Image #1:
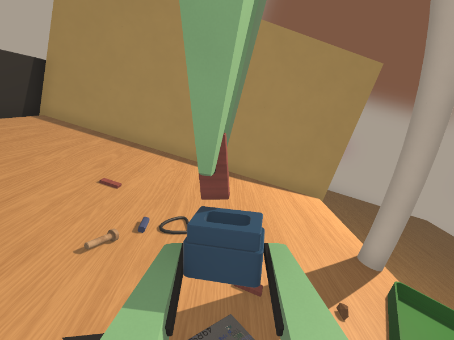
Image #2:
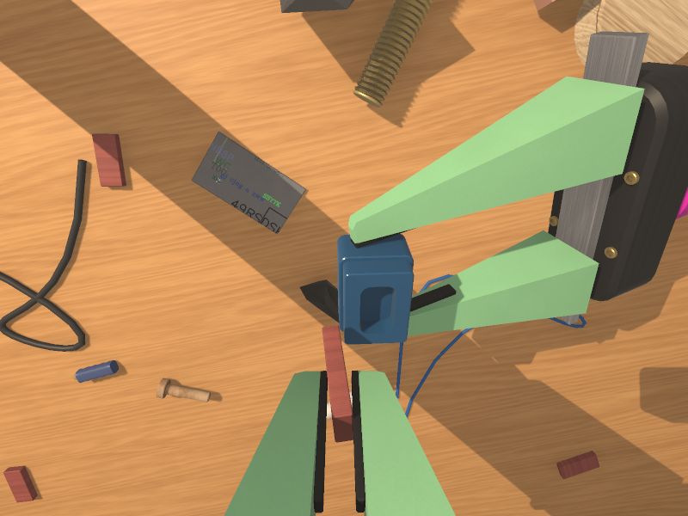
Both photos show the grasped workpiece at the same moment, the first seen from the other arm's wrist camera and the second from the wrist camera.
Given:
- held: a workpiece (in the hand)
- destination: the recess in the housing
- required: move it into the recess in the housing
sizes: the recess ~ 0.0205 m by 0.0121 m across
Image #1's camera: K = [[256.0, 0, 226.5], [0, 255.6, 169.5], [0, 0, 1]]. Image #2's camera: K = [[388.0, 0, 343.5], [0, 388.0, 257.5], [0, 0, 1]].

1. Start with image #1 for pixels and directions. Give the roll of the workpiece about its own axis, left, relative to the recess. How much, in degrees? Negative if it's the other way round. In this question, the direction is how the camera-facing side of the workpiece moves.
-3

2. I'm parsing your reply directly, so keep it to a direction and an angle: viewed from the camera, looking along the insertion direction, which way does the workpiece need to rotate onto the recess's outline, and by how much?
clockwise 3°

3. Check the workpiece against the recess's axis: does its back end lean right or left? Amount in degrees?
6 degrees left

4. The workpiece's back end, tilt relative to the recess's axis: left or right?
left

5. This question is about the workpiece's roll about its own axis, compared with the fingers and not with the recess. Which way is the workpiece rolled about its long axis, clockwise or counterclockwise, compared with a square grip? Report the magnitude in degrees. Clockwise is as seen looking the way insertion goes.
3 degrees counterclockwise

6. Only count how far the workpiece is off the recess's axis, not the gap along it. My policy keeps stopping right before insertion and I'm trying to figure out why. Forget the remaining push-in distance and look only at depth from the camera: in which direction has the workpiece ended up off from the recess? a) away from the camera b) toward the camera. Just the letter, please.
a

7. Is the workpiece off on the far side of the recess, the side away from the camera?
Yes

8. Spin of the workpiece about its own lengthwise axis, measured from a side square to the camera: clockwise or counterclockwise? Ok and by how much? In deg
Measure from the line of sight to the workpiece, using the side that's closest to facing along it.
11 degrees clockwise

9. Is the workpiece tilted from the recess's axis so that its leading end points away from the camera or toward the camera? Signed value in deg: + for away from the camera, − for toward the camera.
4
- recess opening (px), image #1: [227, 218]
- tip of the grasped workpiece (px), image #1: [215, 197]
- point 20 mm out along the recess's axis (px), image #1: [229, 175]
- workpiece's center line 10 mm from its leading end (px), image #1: [214, 179]
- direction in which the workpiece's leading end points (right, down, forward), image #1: [0.06, 0.96, 0.29]
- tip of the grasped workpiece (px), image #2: [331, 339]
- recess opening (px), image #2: [377, 311]
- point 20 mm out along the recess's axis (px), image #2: [385, 354]
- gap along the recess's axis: 3 mm
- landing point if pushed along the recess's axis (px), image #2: [331, 332]
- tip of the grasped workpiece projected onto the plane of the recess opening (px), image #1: [215, 203]

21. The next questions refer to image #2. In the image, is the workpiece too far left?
Yes

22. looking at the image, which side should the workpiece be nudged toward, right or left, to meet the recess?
right
